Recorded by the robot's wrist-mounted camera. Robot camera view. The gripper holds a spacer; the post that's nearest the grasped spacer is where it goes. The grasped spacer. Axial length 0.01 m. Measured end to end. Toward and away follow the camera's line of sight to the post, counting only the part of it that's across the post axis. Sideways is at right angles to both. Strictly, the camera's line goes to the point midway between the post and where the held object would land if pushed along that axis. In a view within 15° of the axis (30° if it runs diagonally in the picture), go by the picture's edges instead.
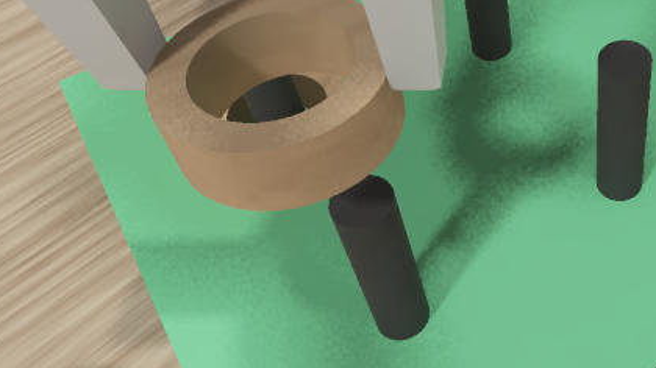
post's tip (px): [361, 200]
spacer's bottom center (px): [294, 124]
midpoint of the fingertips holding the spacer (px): [281, 75]
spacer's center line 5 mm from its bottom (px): [283, 93]
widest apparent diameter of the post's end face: 68 px
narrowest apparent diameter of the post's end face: 51 px
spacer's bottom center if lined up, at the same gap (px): [333, 123]
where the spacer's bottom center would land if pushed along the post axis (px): [327, 201]

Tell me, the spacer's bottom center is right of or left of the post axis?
left

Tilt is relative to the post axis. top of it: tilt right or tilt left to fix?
left
